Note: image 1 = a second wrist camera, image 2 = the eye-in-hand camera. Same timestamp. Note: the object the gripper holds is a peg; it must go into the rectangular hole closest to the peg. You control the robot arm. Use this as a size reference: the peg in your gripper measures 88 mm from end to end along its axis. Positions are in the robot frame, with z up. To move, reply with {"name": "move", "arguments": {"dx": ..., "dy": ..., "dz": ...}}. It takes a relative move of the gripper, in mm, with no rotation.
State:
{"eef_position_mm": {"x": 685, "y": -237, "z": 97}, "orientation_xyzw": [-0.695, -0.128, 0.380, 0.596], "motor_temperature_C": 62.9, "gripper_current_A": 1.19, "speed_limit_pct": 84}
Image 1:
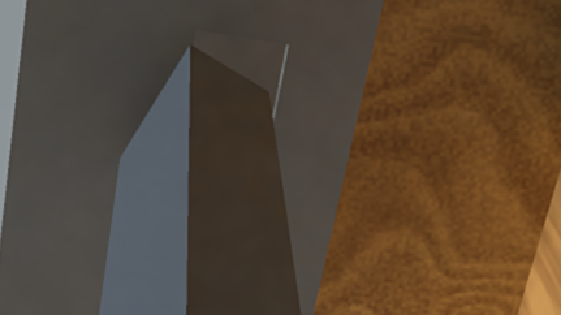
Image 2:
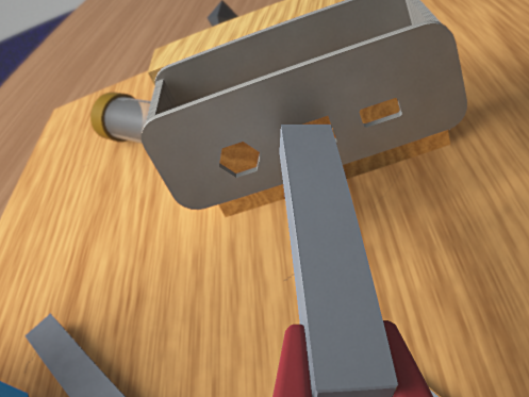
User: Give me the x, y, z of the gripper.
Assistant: {"x": 685, "y": -237, "z": 97}
